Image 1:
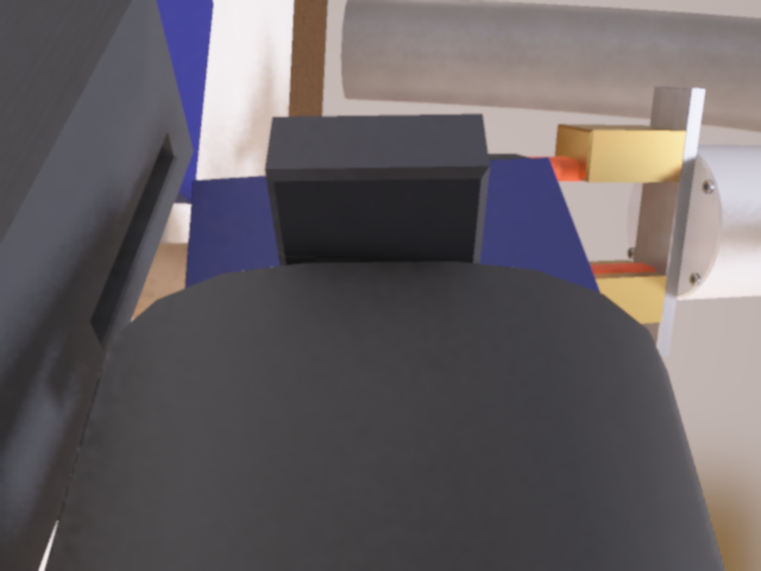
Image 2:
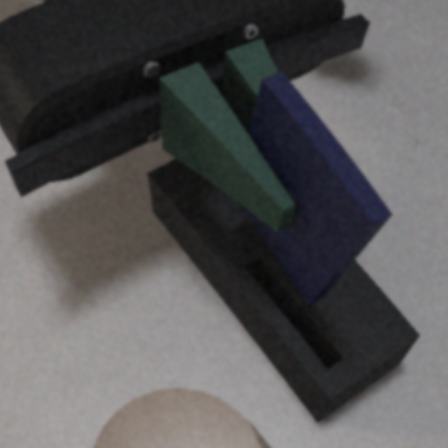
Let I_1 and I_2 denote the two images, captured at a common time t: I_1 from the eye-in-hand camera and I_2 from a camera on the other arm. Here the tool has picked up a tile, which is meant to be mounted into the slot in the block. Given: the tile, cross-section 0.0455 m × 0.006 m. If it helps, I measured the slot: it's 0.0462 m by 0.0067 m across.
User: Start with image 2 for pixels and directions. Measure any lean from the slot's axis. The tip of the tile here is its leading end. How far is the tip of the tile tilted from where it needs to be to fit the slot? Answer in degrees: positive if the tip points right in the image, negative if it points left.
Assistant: -7°
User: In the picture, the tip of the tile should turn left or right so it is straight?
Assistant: right
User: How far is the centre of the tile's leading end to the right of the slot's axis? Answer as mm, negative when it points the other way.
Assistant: -9.2
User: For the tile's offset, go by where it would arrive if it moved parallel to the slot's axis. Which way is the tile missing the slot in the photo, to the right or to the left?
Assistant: It's missing it to the left.
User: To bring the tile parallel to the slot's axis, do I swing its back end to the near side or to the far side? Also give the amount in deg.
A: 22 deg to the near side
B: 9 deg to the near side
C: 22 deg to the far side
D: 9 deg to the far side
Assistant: D
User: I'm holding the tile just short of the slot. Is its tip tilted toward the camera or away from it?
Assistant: Away from the camera.
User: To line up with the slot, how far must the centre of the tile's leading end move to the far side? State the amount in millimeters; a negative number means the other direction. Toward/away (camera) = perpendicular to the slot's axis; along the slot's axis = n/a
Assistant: -15.3
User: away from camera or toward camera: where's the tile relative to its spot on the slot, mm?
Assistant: away from camera, 15.3 mm
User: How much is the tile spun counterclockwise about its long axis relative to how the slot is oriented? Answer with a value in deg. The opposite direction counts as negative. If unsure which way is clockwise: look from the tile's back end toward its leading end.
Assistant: -2
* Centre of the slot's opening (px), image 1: (139, 228)
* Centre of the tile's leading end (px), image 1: (188, 290)
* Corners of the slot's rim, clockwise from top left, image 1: (169, 129), (176, 156), (103, 346), (91, 321)
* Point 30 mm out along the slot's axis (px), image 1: (309, 238)
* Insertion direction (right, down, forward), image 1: [-1.00, -0.06, 0.07]
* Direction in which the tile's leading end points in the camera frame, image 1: [-0.99, 0.07, -0.07]
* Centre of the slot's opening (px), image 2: (293, 309)
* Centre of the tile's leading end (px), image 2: (277, 244)
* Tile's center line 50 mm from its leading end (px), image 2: (314, 168)
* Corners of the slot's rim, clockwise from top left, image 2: (244, 265), (260, 256), (343, 357), (327, 368)
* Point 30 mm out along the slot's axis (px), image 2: (304, 262)
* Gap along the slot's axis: 14.0 mm
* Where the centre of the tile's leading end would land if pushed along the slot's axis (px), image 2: (274, 266)
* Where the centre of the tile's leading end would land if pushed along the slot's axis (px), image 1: (100, 284)
